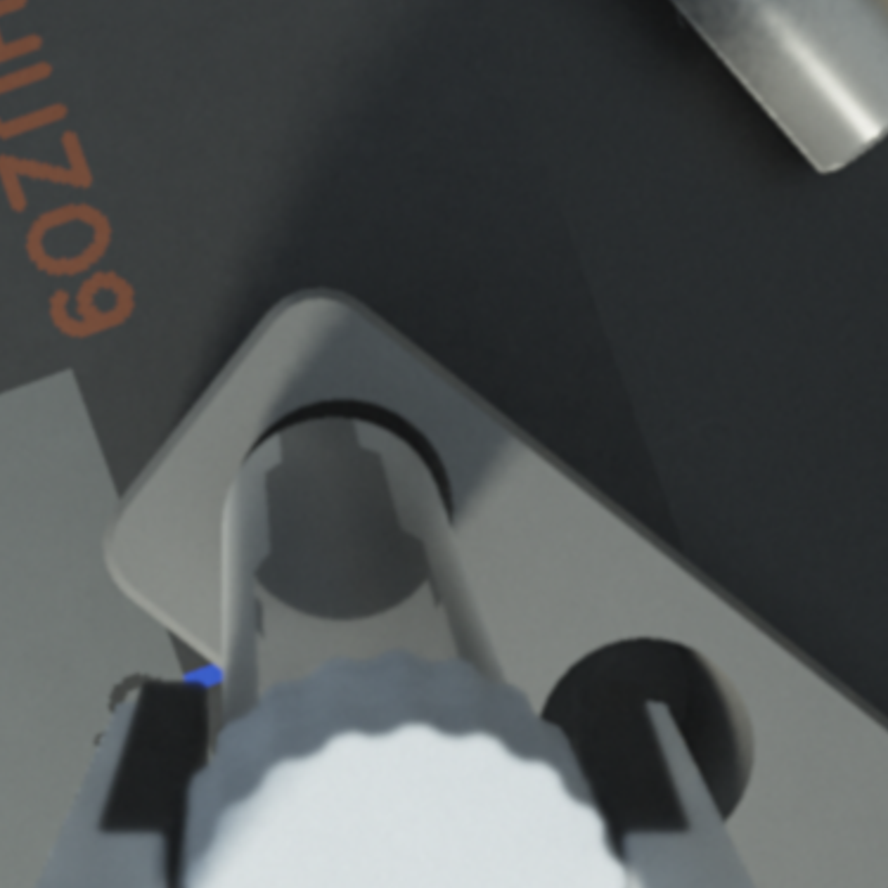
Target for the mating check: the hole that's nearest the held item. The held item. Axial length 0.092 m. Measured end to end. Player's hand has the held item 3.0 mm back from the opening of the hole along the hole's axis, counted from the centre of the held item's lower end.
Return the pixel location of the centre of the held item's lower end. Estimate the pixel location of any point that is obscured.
(332, 520)

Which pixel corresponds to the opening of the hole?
(342, 509)

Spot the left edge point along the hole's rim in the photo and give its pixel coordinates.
(231, 509)

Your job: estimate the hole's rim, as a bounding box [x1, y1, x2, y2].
[231, 398, 453, 620]

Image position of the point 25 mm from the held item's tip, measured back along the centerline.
(345, 597)

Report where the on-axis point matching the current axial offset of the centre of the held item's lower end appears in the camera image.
(342, 511)

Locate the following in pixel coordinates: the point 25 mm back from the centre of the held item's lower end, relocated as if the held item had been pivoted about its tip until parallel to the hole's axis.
(334, 539)

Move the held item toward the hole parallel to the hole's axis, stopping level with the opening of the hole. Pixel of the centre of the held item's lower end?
(332, 518)

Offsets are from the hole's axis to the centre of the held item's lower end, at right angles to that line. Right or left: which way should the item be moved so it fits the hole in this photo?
right

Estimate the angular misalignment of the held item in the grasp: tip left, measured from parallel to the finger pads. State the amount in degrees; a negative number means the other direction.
4

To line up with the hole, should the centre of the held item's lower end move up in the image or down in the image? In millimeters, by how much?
1 mm up

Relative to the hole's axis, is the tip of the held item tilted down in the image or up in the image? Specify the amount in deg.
14 deg up

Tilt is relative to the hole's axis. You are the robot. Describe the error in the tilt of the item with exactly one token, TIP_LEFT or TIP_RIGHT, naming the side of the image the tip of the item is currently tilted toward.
TIP_LEFT

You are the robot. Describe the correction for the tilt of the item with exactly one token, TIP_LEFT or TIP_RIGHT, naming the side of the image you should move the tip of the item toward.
TIP_RIGHT
